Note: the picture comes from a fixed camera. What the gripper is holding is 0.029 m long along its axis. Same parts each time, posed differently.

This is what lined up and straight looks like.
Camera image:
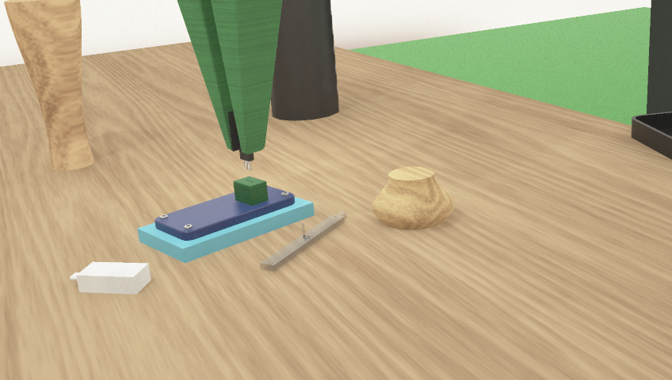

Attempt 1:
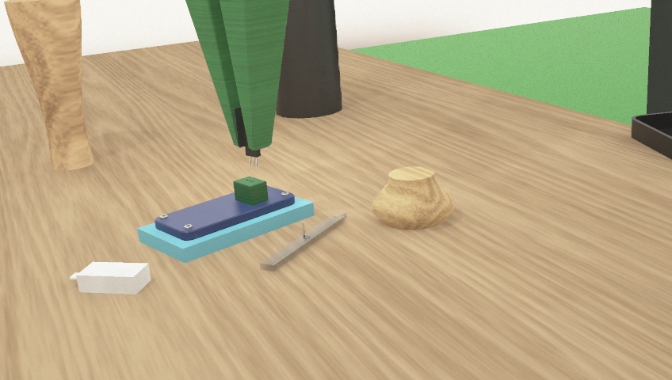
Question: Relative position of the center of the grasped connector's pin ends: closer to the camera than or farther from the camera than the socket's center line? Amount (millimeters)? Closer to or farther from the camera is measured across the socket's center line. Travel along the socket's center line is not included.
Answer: Farther, 8 mm
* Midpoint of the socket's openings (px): [249, 180]

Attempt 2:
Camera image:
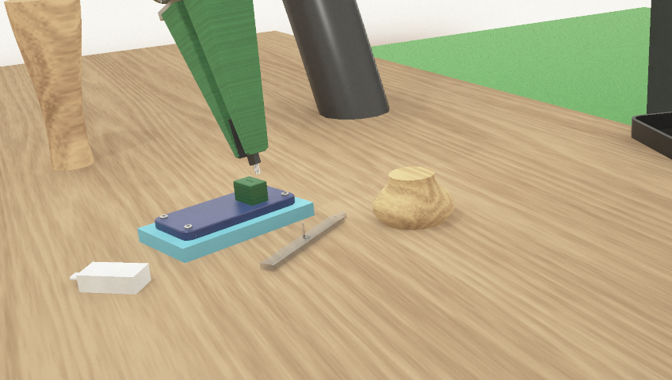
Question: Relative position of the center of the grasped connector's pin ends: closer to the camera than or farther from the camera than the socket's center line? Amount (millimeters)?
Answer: Closer, 3 mm
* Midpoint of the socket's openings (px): [249, 180]

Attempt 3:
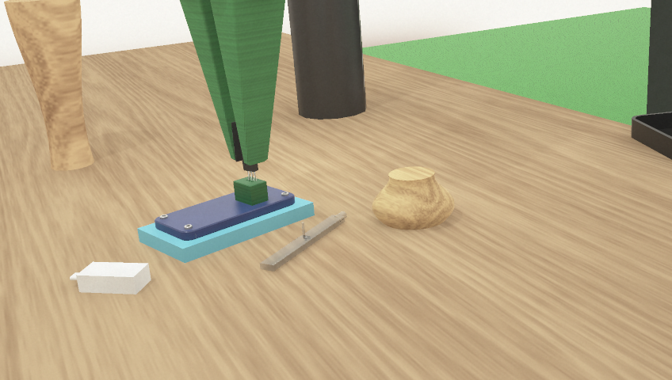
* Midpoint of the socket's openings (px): [249, 180]
